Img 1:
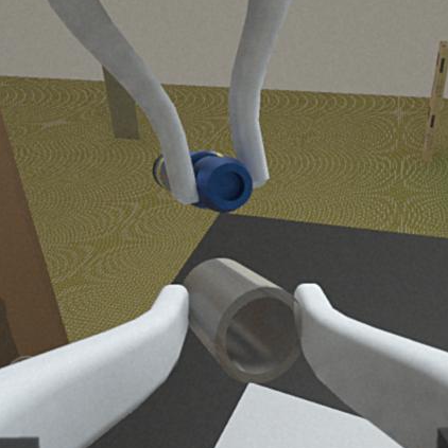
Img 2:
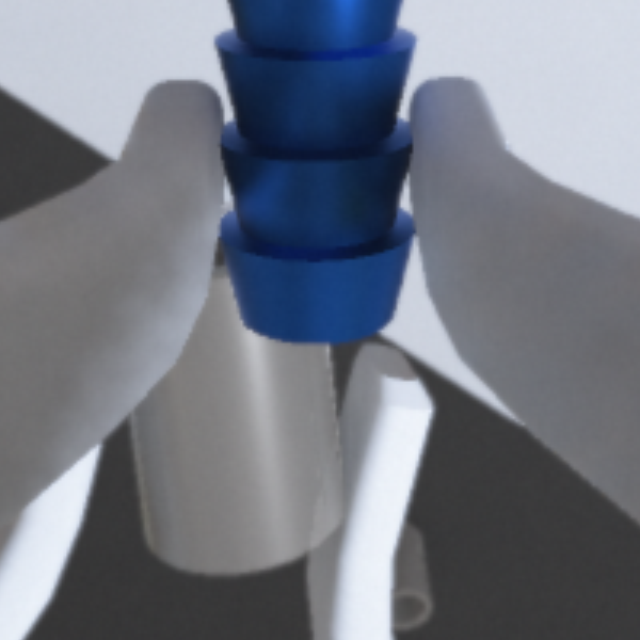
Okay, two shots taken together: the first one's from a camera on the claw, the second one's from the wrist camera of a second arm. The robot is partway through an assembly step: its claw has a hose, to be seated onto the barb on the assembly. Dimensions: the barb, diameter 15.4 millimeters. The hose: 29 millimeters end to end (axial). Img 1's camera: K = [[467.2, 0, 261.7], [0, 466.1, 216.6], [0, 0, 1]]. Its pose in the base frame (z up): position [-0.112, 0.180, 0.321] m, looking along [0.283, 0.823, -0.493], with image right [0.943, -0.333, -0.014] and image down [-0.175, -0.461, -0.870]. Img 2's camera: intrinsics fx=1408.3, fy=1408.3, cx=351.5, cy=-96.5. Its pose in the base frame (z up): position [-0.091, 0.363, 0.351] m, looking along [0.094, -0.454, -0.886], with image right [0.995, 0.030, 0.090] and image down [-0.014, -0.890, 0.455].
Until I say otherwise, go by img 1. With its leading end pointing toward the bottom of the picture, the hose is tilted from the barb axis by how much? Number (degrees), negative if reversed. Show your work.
Leading end at [217, 296]
20 mm back along its center line: [246, 321]
If it were straight, that would be at [237, 323]
The difference has a component of 0.2 px toward the top of the picture
At about 4.45 px/mm, that's 0.2 / 4.45 = 0.0 mm
Its back end leans asin(0.0 / 20) = 0° that way
So: 0
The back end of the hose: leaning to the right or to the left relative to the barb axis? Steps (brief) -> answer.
Leading end at [217, 296]
20 mm back along its center line: [246, 321]
If it were straight, that would be at [237, 323]
The difference has a component of 9.4 px to the right
At about 4.5 px/mm, that's 9.4 / 4.5 = 2.1 mm
Its back end leans asin(2.1 / 20) = 6° that way, so its leading end points to the left
So: Right
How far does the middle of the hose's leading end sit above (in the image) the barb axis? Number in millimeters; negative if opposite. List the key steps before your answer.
Leading end at [217, 296], barb at [230, 186]
Gap along the axis ≈ 3.3 mm
Pushed straight on, it lands at [214, 292]
Its miss has a component of 105.3 px toward the bottom of the picture
Scale that way ≈ 3.78 px/mm
Offset = 105.3 / 3.78 = 27.9 mm
So: -27.9
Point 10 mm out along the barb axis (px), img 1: [240, 189]
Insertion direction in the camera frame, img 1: [-0.31, -0.13, 0.94]
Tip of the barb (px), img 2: [317, 311]
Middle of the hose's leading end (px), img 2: [211, 236]
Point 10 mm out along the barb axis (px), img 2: [318, 434]
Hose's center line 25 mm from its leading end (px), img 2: [241, 477]
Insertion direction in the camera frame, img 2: [0.00, -0.99, -0.11]
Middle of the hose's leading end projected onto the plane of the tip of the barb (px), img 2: [211, 203]
